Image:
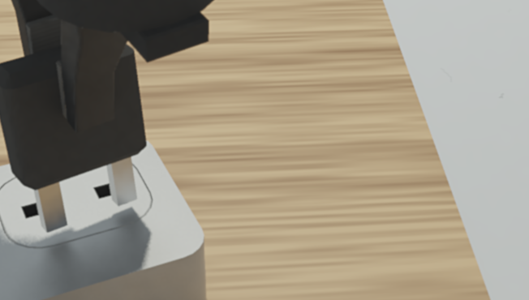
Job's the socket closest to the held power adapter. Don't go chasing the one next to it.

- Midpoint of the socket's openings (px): (73, 199)
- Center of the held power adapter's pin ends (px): (90, 213)
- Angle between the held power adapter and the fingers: 14.4 degrees
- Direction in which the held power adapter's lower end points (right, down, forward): [0.04, 0.84, 0.54]
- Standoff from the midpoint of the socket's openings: 3.7 mm
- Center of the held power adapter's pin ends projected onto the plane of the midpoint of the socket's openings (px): (91, 223)
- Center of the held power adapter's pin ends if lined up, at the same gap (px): (72, 189)
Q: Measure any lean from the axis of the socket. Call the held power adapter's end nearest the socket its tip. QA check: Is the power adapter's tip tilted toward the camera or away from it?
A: The tip is tilted 8.1° toward the camera.
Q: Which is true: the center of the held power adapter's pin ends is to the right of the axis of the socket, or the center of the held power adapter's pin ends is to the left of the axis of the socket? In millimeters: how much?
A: 4.2 mm right
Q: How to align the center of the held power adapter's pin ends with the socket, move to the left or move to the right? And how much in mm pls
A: 4.2 mm left
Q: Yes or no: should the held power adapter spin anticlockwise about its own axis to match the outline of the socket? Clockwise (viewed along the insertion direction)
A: No
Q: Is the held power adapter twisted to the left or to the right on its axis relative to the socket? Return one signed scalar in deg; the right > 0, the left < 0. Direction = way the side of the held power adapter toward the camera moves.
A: 9.2
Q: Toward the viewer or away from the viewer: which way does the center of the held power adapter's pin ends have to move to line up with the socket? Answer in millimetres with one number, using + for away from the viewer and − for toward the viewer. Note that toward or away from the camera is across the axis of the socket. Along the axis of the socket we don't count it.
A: 12.1
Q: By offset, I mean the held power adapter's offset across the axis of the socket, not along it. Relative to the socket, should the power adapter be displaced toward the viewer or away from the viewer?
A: Away from the viewer
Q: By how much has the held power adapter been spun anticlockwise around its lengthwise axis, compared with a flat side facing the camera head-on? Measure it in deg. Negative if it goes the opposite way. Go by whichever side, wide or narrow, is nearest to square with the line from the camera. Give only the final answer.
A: 19.2
